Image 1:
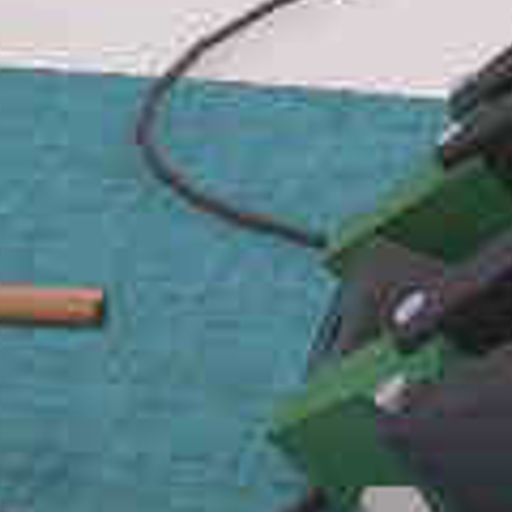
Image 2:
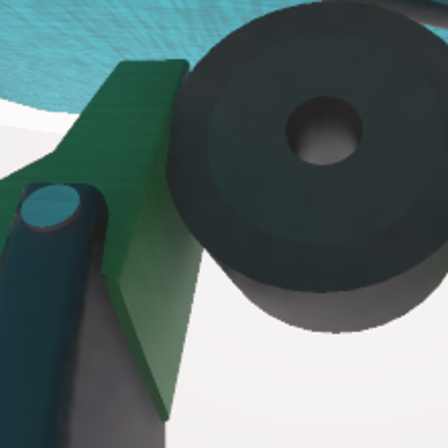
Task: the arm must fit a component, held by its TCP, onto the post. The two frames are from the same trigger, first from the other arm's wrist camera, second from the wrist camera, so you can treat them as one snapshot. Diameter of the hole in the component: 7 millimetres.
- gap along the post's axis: 35.6 mm
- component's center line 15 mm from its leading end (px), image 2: (328, 152)
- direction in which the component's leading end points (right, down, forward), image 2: [0.07, 0.47, 0.88]
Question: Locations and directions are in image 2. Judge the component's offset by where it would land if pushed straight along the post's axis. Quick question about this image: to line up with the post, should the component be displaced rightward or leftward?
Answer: It should be displaced leftward.
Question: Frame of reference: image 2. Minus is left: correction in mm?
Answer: -8.6 mm
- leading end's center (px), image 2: (338, 208)
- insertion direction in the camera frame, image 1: [-0.97, -0.05, 0.24]
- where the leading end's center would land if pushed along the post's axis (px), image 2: (348, 200)
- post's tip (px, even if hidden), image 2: (298, 177)
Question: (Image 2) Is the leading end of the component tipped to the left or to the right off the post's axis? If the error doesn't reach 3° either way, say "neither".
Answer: neither
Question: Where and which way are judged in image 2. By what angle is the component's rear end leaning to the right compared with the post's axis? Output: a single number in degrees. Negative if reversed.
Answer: -1.2
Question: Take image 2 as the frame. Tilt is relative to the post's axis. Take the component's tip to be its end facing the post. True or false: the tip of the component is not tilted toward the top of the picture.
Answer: True
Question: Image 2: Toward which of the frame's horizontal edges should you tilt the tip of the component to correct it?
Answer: Toward the top edge
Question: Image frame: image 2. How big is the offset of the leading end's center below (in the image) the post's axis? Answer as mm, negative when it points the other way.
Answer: 4.0
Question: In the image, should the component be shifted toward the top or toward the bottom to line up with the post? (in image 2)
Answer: Toward the top
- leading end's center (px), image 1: (333, 335)
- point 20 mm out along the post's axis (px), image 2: (283, 176)
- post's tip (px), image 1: (104, 309)
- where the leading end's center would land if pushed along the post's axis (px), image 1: (85, 324)
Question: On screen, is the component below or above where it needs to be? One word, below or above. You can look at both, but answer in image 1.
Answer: below
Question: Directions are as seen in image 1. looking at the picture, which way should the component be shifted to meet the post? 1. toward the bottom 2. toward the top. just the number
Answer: 2
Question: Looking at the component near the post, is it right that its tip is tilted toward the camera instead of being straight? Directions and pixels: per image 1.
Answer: Yes
